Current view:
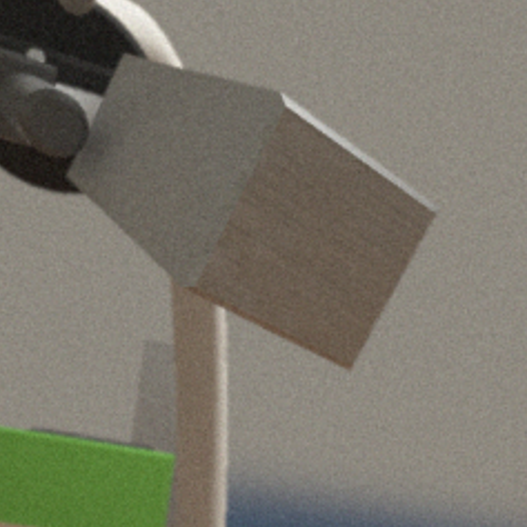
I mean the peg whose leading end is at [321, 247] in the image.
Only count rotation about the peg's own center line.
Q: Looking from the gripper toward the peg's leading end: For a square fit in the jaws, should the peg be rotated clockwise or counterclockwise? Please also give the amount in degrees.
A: Clockwise, 17°
